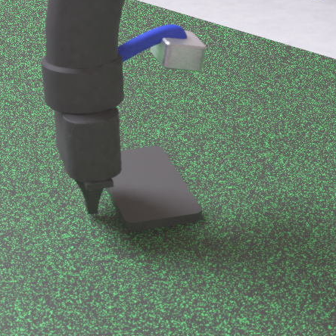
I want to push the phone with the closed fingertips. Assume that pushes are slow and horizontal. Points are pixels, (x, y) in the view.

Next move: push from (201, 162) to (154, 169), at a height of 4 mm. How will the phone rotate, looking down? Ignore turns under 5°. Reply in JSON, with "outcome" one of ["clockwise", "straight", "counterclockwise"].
{"outcome": "counterclockwise"}
